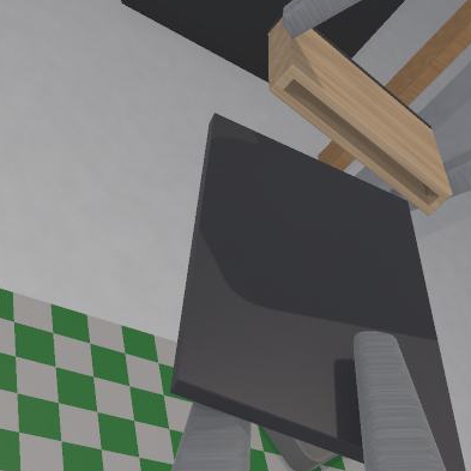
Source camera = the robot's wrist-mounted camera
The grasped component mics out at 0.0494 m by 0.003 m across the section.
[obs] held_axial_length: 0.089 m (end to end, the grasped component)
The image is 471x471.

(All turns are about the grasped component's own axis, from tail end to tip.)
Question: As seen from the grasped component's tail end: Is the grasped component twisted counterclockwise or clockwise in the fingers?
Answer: clockwise
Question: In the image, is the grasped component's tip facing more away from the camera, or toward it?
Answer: away
